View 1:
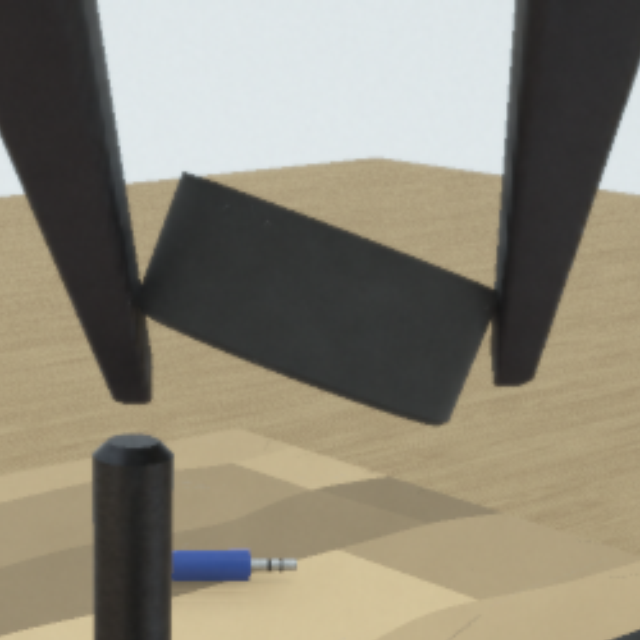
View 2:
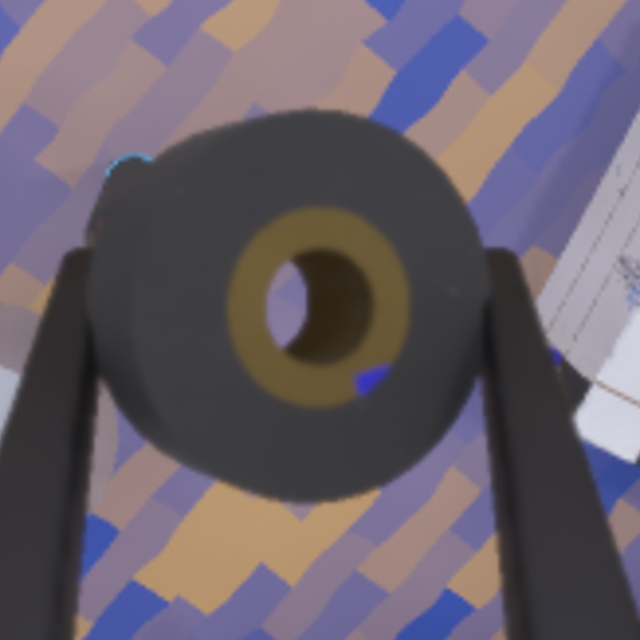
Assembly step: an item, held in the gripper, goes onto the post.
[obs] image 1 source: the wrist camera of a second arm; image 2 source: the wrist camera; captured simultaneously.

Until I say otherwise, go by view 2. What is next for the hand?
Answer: Tilt the item's rear end 19° to the left and 9° toward the bottom of the picture, pivoting on its leading end. Move the item 17.3 mm to the left and 4.4 mm toward the bottom of the picture. Then push it straight on.
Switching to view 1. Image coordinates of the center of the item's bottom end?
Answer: (289, 367)
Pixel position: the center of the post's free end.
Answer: (133, 440)
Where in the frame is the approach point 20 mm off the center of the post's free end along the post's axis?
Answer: (134, 263)
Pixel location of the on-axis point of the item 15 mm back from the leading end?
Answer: (338, 239)
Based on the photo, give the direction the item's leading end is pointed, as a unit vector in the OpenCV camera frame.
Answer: [-0.35, 0.91, 0.25]
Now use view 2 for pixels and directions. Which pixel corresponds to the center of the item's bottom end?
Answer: (258, 302)
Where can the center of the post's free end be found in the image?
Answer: (99, 328)
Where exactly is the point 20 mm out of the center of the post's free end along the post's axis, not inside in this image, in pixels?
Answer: (88, 374)
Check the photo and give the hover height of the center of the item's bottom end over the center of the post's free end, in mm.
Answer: 7.9 mm
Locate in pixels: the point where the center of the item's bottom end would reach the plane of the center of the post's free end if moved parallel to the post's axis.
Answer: (254, 287)
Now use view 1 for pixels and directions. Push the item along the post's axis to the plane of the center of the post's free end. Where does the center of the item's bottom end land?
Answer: (286, 434)
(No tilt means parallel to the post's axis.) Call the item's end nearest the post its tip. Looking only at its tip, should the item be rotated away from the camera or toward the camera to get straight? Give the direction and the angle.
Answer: Away from the camera, 9°
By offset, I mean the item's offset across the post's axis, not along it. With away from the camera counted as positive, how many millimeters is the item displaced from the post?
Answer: 3.6 mm
